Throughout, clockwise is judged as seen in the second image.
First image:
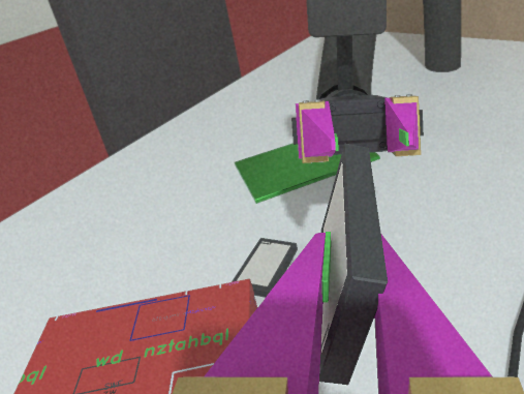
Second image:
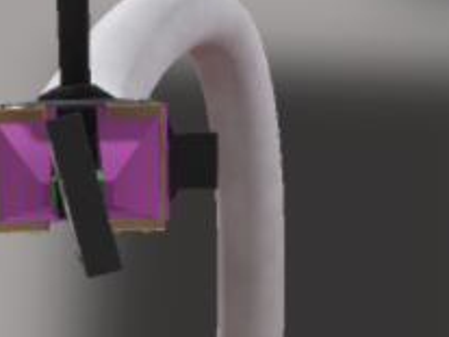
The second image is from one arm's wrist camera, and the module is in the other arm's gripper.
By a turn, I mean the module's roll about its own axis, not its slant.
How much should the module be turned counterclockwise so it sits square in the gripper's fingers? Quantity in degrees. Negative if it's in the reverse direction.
-14
